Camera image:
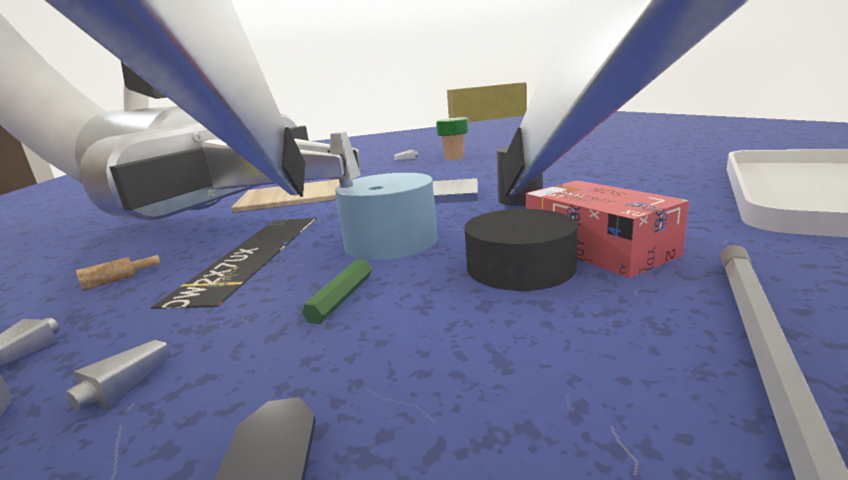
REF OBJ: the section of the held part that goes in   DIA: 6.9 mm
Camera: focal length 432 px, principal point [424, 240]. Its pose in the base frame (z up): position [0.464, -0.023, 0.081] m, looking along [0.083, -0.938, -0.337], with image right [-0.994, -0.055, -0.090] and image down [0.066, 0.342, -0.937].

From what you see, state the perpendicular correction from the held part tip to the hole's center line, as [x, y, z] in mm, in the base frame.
[-15.7, 2.6, 0.0]

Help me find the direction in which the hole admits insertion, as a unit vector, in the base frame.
[0.00, 0.00, -1.00]

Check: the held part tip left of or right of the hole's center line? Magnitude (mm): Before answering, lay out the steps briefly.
Lower end at [346, 186], hole at [375, 188]
Gap along the axis ≈ 1.5 mm
Pushed straight in, it lands at [347, 189]
Its miss has a component of 28.8 px left
Scale that way ≈ 1.96 px/mm
Offset = 28.8 / 1.96 = 14.7 mm
Answer: Left, 14.7 mm

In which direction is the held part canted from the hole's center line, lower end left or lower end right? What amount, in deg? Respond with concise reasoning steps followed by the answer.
Lower end at [346, 186]
20 mm back along its center line: [340, 147]
If it were straight, that would be at [340, 147]
The difference has a component of 0.1 px right
At about 2.02 px/mm, that's 0.1 / 2.02 = 0.0 mm
Its top leans asin(0.0 / 20) = 0° that way
Answer: 0°

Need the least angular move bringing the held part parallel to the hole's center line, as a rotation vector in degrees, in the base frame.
[1, 0, 0]

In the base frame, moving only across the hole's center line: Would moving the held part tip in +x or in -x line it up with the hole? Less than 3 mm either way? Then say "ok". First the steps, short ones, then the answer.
Move right ≈ 14.7 mm, along [-0.98, -0.22, 0.00]
Move away from the camera ≈ -6.0 mm, along [0.22, -0.98, 0.00]
x: 14.7 × -0.98 + -6.0 × 0.22 = -15.7 mm
Answer: -x

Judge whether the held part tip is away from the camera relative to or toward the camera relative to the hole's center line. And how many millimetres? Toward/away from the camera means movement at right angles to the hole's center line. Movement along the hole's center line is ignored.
Hard to tell from this view: probably between 3.0 mm away and 14.0 mm away. A closer look or another angle would help.

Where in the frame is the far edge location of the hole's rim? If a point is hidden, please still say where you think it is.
[375, 186]

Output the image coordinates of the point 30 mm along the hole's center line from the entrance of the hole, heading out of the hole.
[368, 127]

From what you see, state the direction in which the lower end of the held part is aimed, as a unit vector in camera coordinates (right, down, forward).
[0.08, 0.93, 0.36]

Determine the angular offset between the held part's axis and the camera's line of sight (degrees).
77°

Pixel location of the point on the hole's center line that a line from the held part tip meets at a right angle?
[375, 185]
